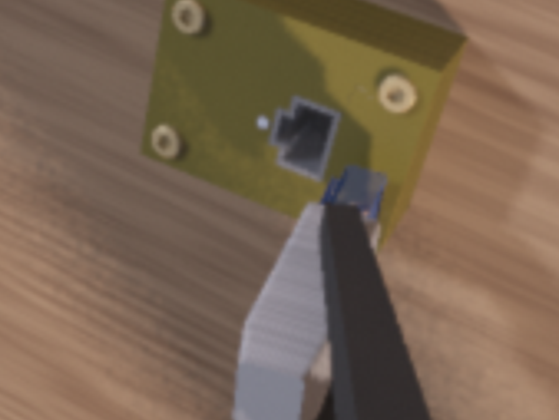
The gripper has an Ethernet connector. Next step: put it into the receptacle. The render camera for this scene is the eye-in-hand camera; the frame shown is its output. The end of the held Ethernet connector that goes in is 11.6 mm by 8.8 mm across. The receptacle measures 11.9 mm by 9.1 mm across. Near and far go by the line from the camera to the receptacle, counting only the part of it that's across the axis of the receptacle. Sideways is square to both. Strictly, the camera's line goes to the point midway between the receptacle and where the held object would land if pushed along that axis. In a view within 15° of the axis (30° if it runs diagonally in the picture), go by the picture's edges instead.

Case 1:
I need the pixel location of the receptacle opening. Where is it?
(307, 139)

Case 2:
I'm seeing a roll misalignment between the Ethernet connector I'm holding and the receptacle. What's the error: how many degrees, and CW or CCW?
5.2° CCW

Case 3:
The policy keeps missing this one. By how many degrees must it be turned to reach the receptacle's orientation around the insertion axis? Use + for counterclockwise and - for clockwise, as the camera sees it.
-5.2°

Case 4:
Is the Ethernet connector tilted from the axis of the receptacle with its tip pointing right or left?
left

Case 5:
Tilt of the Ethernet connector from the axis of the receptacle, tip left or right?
left

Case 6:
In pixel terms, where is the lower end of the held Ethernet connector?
(362, 196)

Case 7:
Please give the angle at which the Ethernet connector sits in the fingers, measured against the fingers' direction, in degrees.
21.9°

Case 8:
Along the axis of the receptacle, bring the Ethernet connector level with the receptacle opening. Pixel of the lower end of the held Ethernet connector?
(370, 185)

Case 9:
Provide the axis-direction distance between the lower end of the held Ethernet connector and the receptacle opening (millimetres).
4.5 mm

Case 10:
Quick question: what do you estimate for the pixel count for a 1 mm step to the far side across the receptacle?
5.0

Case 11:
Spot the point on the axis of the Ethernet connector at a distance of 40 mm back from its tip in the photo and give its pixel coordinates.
(289, 355)

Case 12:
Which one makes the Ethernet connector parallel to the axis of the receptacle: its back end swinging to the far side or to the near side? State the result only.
near side

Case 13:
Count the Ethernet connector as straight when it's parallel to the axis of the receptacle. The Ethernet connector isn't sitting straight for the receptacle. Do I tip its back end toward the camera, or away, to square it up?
Toward
